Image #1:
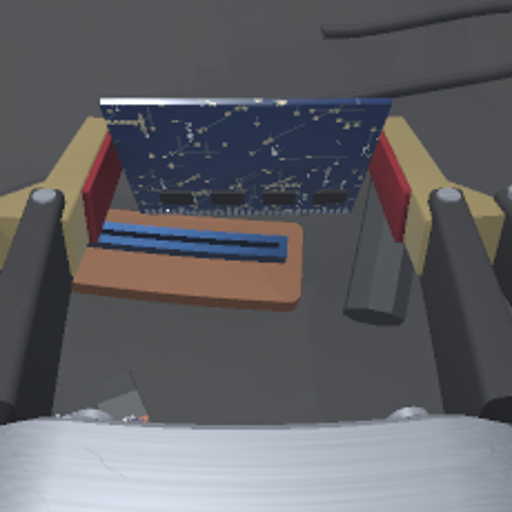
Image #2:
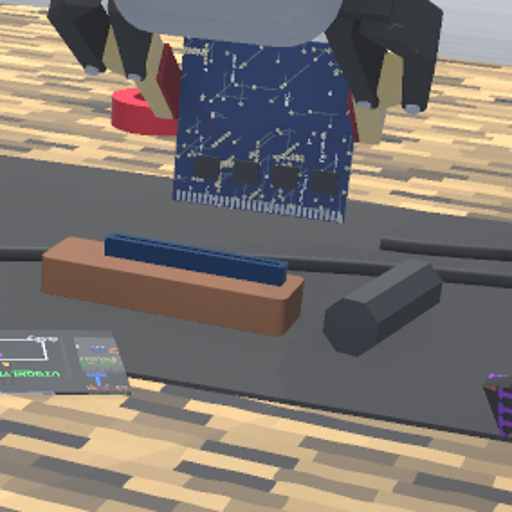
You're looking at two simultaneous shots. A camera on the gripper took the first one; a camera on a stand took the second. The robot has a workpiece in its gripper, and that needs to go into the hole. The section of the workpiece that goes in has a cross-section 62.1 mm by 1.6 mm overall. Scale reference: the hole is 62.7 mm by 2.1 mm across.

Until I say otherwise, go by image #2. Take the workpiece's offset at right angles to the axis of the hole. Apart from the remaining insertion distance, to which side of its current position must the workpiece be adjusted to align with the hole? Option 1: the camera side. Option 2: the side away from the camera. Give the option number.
2
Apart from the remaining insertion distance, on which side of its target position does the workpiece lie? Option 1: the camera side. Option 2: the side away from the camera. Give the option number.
1
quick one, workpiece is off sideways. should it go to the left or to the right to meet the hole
to the left
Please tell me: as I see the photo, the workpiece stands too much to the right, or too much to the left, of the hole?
Too much to the right
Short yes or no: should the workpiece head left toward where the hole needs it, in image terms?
Yes
